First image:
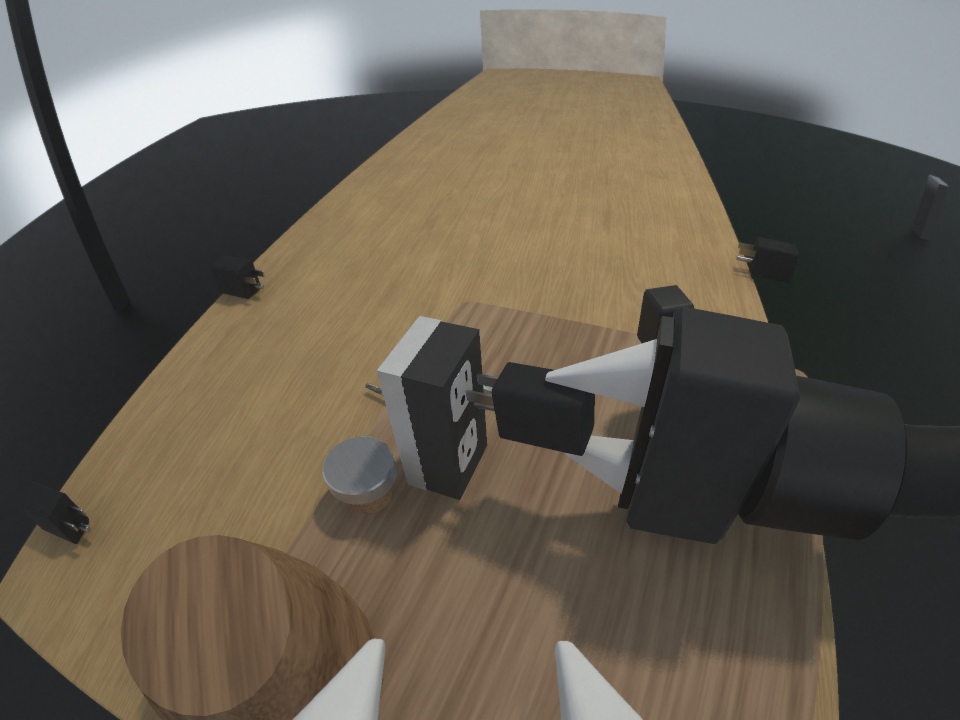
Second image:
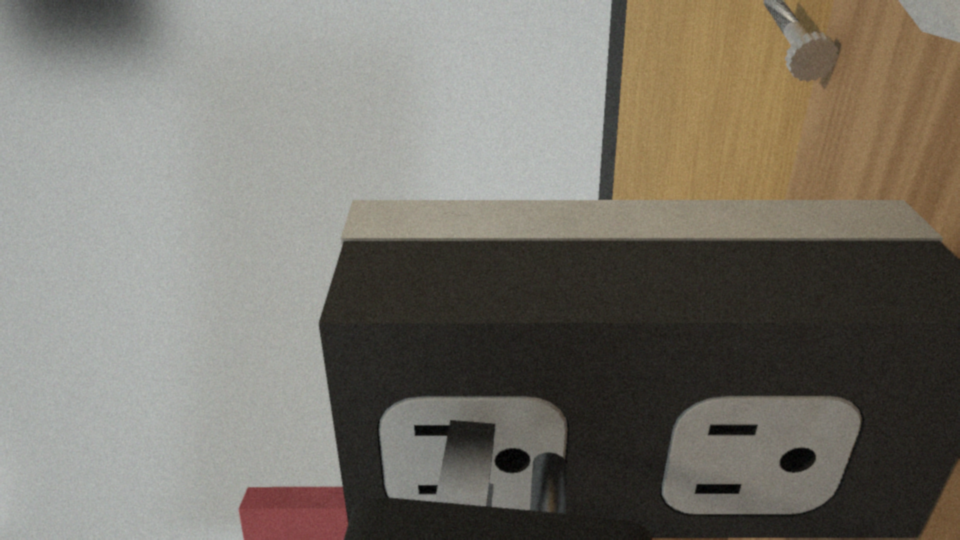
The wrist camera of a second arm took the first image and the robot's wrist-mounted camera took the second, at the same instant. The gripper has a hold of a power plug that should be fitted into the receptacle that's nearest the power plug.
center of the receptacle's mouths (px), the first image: (462, 391)
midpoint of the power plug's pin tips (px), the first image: (473, 394)
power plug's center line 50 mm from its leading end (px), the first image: (567, 413)
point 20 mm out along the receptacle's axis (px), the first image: (499, 401)
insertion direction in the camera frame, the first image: [-0.93, -0.21, 0.31]
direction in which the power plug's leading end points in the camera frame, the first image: [-0.90, -0.15, 0.41]
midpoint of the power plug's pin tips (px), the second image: (508, 457)
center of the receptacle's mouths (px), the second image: (473, 460)
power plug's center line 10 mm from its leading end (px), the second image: (503, 516)
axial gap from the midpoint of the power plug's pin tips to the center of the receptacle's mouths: 4 mm
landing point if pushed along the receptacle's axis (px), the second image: (507, 438)
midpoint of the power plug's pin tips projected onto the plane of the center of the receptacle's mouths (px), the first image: (466, 392)
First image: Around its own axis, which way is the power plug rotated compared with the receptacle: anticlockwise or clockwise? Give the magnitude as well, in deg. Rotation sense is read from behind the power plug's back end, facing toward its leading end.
clockwise, 1 degree
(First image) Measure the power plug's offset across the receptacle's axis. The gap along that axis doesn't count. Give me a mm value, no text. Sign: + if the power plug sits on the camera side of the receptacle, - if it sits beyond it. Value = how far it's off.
-7
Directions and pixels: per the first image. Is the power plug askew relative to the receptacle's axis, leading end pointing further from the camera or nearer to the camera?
further
